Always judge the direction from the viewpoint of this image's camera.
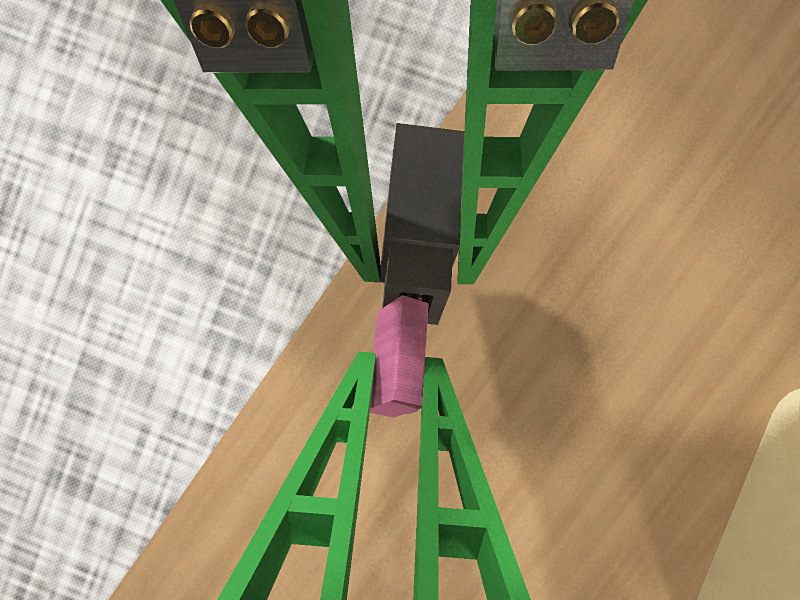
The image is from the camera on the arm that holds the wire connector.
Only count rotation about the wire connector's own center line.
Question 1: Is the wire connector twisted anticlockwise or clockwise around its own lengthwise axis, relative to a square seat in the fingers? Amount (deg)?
28° clockwise

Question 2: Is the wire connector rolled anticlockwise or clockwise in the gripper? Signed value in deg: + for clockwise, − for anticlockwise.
28
